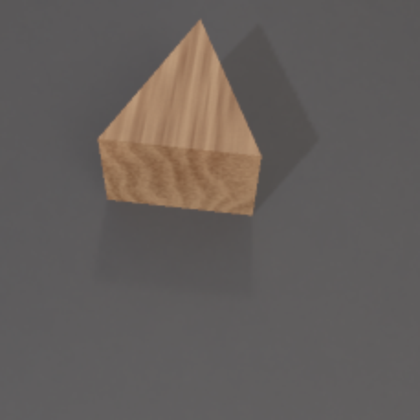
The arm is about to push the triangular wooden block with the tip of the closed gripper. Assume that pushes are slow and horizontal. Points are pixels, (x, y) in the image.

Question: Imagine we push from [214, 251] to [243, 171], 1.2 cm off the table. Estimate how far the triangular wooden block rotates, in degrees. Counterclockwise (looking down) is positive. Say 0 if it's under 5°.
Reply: 31

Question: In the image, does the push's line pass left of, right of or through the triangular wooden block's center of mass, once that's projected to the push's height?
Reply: Right of it

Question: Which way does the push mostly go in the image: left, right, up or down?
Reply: up
